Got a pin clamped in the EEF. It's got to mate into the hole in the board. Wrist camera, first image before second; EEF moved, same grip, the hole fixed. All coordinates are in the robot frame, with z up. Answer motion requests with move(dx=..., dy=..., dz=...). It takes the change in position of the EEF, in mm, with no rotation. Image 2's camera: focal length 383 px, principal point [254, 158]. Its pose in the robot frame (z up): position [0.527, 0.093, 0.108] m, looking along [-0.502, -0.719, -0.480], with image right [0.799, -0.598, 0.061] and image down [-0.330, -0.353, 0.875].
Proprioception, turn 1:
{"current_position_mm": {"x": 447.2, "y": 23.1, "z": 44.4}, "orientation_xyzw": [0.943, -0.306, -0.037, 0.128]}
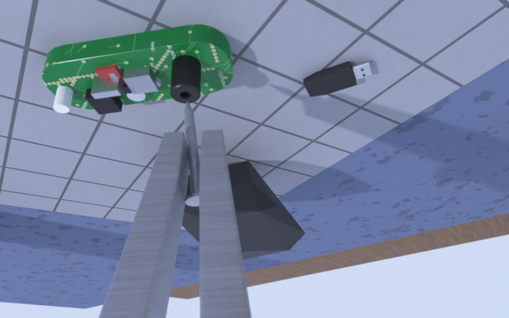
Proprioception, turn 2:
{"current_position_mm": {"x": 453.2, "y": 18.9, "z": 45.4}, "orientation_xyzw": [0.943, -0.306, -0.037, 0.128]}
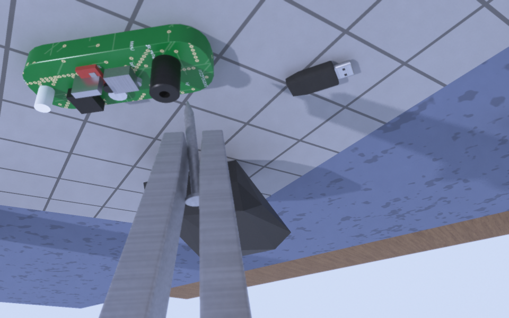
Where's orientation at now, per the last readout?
[0.943, -0.306, -0.037, 0.128]
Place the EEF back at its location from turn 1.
move(dx=-6.0, dy=4.2, dz=-1.0)
